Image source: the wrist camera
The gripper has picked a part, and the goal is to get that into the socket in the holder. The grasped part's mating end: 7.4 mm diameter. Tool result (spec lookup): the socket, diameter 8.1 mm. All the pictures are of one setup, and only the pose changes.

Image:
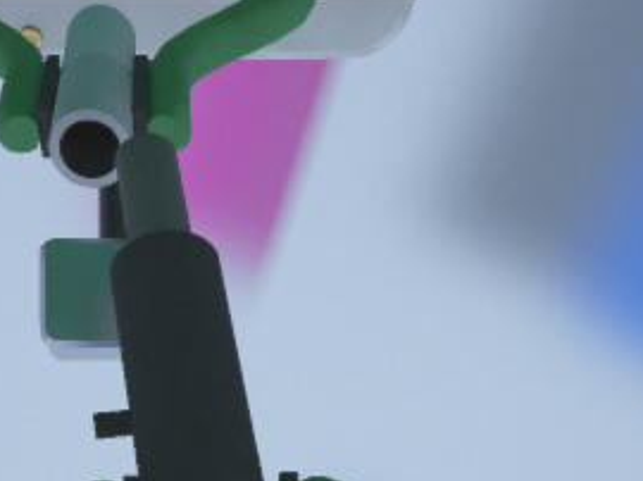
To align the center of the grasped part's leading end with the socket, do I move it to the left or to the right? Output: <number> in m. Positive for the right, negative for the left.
-0.0069
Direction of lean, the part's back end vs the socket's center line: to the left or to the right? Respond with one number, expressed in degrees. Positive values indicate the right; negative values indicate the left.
9
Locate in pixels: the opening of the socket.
(90, 149)

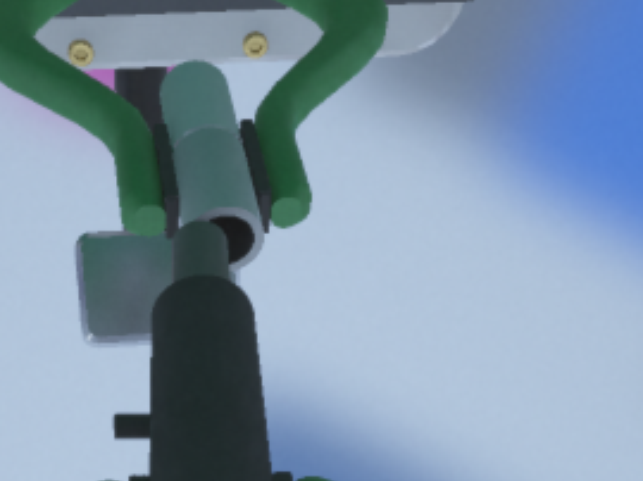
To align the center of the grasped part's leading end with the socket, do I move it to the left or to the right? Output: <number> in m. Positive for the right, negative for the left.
0.0034
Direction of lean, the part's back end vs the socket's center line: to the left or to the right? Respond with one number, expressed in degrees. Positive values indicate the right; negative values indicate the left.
-4
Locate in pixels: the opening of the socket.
(224, 240)

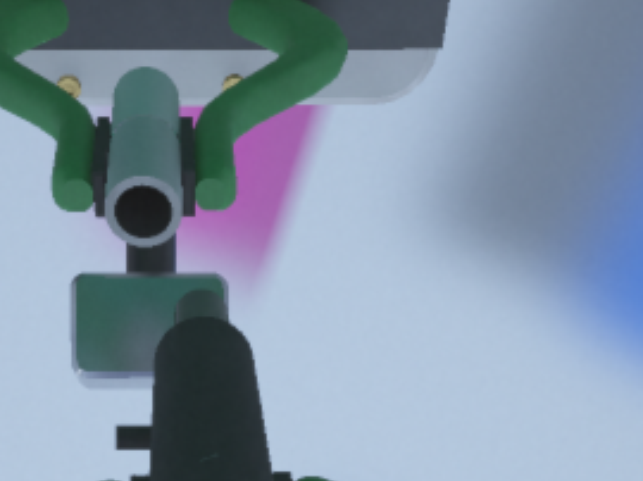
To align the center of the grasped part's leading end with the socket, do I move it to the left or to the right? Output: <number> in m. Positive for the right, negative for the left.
-0.0078
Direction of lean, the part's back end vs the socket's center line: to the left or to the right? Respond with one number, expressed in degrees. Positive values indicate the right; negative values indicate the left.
0
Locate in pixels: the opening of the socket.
(143, 212)

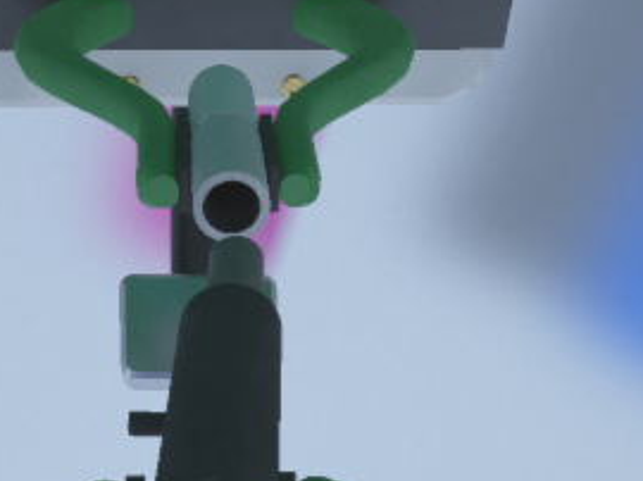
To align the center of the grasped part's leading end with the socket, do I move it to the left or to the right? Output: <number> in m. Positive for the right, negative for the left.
0.0000
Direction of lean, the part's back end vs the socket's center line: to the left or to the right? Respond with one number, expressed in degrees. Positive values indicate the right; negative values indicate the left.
-5
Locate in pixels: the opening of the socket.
(231, 207)
